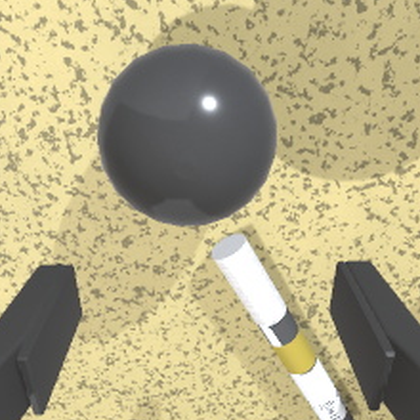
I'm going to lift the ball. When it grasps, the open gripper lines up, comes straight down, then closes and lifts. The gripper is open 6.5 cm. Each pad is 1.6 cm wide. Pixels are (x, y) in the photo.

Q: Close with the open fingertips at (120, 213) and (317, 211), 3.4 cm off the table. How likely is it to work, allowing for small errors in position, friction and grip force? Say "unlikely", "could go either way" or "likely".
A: unlikely
